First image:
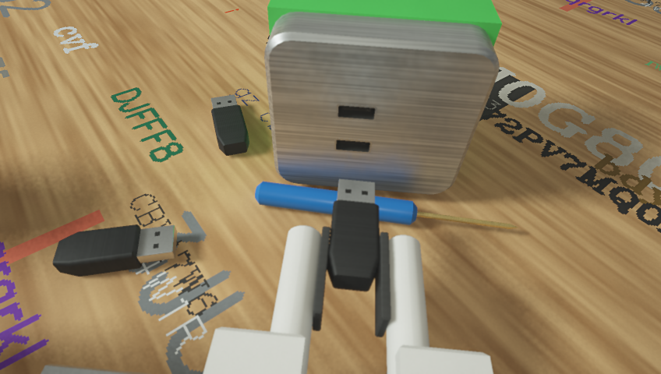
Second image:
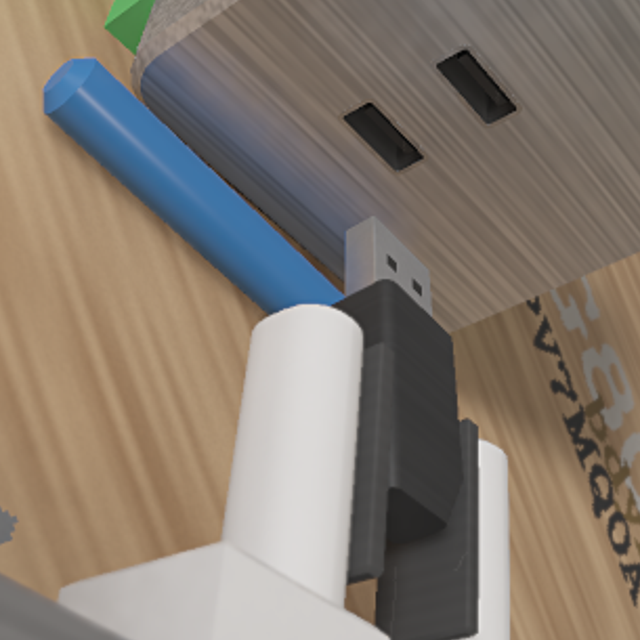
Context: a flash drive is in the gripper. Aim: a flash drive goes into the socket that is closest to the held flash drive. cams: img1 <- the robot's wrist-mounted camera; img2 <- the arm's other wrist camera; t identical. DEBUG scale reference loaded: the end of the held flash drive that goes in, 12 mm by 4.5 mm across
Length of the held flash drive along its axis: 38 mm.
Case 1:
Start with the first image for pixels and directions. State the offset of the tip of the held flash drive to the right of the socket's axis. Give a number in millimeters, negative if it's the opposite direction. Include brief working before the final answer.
Tip at (356, 185), socket at (352, 146)
Gap along the axis ≈ 19.5 mm
Pushed straight in, it lands at (358, 146)
Its miss has a component of 5.2 px right
Scale that way ≈ 2.72 px/mm
Offset = 5.2 / 2.72 = 1.9 mm
So: +1.9
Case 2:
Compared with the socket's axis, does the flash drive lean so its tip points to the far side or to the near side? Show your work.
If it were straight, the flash drive would be seen about 48° from end-on
It's seen about 43° from end-on
Its tail end leans 48 - 43 = 5° to the near side, so its tip points to the far side
So: Far side
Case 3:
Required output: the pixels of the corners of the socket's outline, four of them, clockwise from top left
(336, 139), (370, 142), (368, 152), (335, 149)
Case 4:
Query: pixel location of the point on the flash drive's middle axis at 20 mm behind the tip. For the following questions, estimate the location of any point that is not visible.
(354, 230)
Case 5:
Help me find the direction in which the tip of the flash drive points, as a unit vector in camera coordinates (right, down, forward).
[0.08, -0.68, 0.73]
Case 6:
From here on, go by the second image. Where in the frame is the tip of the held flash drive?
(388, 250)
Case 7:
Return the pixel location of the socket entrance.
(383, 137)
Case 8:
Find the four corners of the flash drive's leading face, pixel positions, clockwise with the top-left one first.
(344, 230), (374, 213), (430, 270), (401, 284)
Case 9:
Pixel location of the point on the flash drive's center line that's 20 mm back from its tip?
(392, 376)
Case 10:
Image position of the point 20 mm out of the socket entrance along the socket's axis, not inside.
(377, 245)
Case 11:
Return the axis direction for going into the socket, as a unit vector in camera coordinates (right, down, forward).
[0.08, -0.74, 0.67]
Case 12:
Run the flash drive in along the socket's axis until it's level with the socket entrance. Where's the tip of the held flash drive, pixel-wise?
(393, 145)
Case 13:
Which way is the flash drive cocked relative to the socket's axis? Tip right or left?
Left
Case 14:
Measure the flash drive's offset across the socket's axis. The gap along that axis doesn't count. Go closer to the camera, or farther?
Closer.
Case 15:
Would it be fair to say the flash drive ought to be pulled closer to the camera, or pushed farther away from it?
pulled
